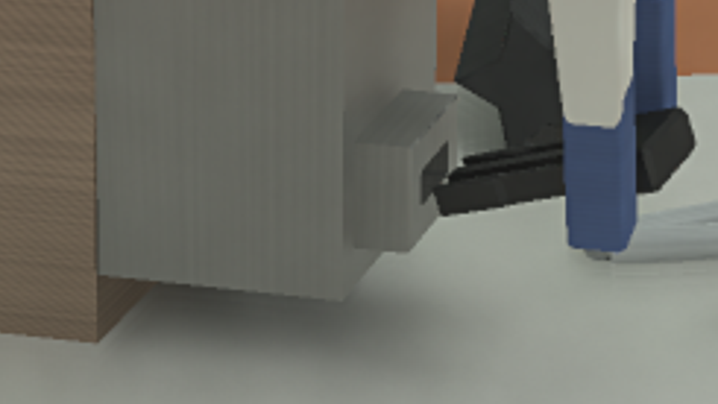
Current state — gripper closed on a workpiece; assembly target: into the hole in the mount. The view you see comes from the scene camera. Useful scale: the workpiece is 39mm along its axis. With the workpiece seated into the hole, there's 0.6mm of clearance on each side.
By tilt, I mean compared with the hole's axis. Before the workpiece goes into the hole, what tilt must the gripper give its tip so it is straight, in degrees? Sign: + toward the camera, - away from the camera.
+14°

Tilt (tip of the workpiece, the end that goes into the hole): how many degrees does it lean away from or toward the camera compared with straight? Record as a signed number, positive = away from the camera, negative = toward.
14°

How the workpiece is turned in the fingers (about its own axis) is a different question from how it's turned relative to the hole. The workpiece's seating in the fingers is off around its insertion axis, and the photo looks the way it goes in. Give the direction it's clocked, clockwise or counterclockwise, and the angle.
clockwise, 11°

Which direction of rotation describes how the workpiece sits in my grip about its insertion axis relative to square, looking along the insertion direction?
Clockwise

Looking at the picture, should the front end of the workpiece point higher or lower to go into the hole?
higher

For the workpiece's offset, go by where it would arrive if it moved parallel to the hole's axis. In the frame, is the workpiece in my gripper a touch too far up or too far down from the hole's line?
down

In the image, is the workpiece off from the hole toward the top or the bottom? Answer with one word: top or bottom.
bottom

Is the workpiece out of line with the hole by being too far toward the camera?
Yes

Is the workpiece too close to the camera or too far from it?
Too close
